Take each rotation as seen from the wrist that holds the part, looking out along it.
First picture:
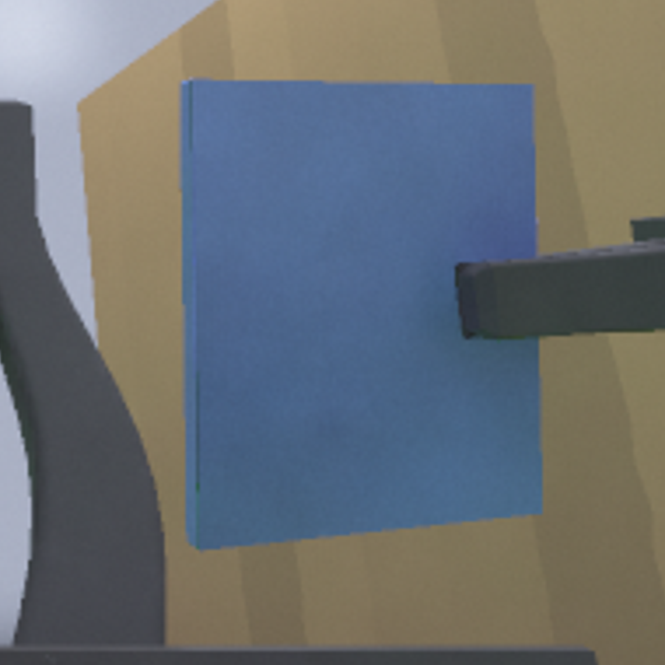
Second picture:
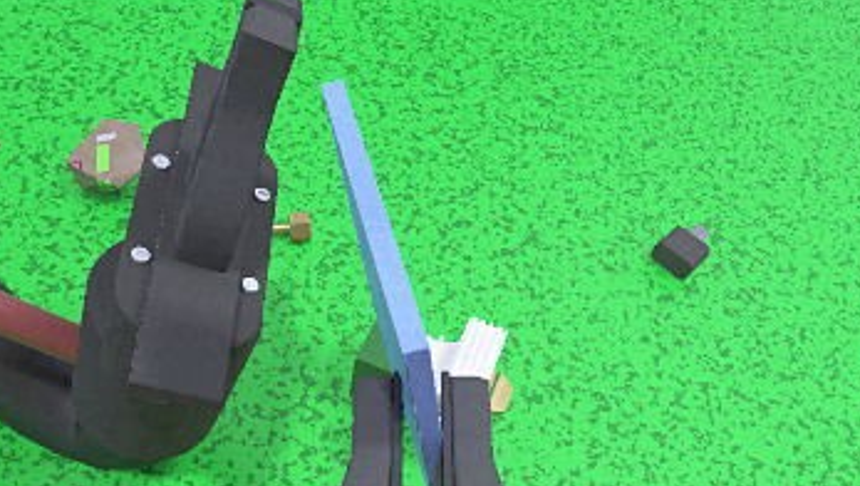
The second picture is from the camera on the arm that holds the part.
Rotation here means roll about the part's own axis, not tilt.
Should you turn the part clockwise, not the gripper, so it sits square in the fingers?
yes
